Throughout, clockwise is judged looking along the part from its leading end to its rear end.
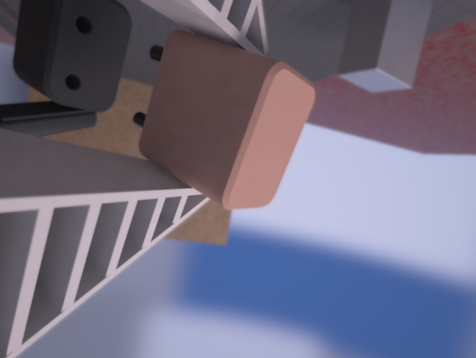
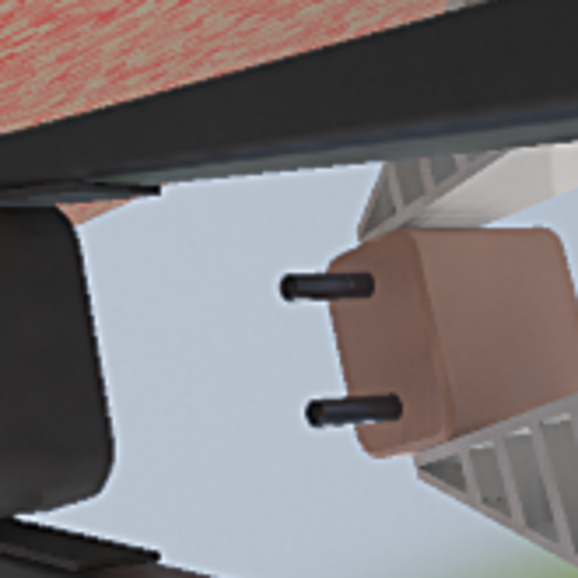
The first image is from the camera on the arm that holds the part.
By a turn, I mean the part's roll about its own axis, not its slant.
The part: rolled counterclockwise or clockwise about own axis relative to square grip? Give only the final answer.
clockwise
